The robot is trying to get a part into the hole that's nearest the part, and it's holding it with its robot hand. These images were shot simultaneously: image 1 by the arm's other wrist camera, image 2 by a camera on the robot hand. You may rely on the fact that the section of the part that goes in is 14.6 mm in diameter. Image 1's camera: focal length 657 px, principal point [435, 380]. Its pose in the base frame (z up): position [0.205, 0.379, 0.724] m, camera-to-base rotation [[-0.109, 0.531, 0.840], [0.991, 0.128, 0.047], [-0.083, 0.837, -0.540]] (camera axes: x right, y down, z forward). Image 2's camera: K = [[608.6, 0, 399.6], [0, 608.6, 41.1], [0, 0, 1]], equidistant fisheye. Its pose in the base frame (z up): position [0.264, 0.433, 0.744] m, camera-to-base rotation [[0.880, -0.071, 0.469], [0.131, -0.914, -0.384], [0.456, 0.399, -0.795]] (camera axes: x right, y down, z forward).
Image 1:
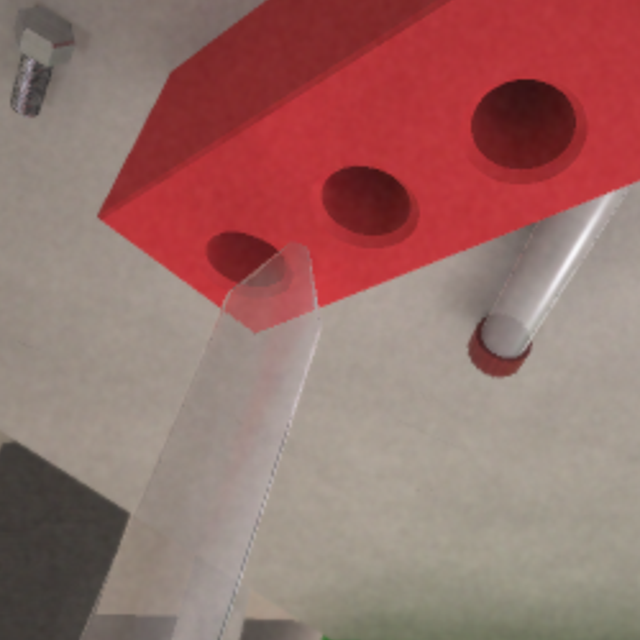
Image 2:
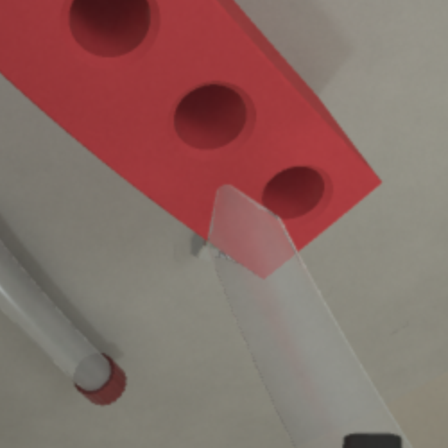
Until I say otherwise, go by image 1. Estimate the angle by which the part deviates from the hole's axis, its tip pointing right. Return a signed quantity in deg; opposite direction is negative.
4.4

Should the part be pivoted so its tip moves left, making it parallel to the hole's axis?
Yes

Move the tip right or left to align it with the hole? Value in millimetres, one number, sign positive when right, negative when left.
9

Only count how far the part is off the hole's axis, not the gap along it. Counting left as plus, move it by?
-9 mm

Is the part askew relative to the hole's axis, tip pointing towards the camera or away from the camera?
Towards
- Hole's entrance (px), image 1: [364, 209]
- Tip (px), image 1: [298, 250]
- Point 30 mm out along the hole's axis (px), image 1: [335, 352]
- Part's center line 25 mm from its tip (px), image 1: [249, 382]
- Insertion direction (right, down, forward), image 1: [0.08, -0.84, 0.54]
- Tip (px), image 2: [225, 191]
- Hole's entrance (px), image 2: [212, 122]
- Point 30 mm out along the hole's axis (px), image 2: [251, 215]
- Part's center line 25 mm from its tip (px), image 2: [268, 288]
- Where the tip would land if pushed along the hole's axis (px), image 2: [212, 159]
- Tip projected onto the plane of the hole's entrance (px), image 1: [311, 201]
